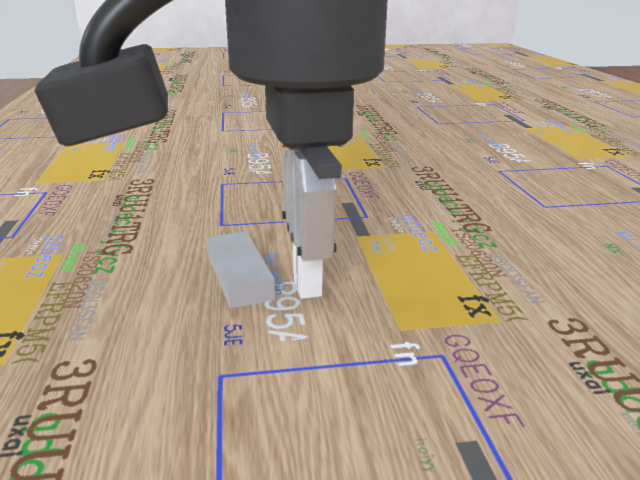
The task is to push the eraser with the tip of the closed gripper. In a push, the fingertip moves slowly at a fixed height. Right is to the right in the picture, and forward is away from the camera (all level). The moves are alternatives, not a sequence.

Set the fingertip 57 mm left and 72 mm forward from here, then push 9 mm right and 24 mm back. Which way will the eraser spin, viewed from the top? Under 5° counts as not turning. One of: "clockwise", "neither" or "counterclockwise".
neither

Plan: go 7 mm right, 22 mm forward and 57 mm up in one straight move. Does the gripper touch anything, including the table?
No.

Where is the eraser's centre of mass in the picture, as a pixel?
[238, 266]
